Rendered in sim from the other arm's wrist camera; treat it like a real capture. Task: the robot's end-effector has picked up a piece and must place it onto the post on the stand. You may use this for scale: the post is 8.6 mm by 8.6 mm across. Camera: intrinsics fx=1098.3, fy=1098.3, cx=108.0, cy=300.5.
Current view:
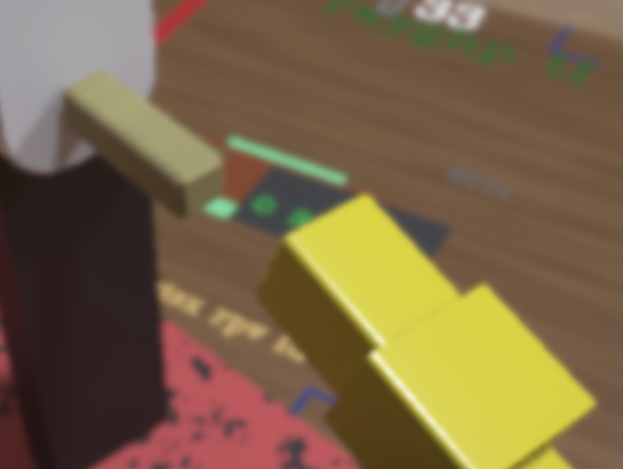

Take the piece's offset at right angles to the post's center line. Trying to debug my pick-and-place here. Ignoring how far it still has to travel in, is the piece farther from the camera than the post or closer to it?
Closer
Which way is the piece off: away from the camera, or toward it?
toward
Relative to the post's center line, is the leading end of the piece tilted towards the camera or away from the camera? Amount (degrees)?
13° towards
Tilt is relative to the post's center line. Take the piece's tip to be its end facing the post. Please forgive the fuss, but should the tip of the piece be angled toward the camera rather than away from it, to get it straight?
No
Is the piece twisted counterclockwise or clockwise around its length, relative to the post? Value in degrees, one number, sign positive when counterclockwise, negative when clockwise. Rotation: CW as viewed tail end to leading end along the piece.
-4
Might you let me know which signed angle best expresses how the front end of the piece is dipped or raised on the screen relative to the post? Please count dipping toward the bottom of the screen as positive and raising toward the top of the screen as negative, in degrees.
-11°
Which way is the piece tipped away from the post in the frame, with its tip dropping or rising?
rising
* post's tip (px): [203, 191]
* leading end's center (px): [308, 246]
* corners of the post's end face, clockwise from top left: [185, 183], [220, 164], [221, 198], [187, 217]
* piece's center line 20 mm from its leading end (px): [422, 376]
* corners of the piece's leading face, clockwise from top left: [282, 236], [368, 191], [331, 255], [251, 299]
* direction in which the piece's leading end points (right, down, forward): [-0.56, -0.74, 0.36]
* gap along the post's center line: 26.8 mm
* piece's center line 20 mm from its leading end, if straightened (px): [437, 344]
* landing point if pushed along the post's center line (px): [169, 140]
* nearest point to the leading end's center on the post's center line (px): [336, 294]
